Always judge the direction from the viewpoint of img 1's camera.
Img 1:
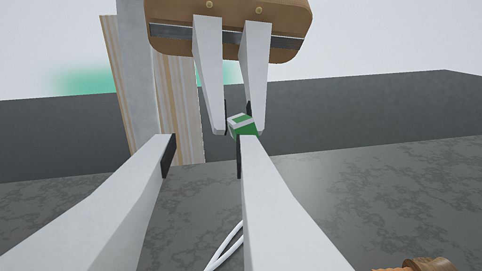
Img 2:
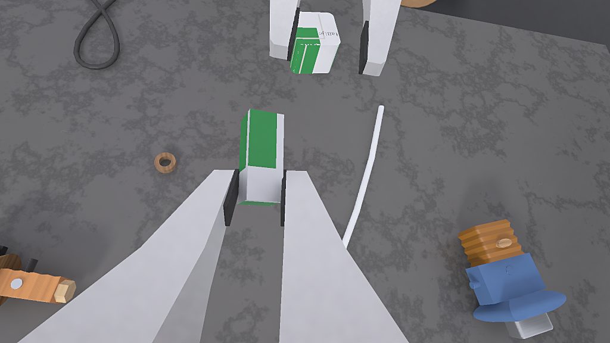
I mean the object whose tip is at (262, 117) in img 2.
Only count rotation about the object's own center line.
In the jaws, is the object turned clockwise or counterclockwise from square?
Counterclockwise

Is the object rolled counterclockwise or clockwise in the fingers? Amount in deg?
Counterclockwise, 22 deg

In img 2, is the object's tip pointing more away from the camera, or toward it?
Away
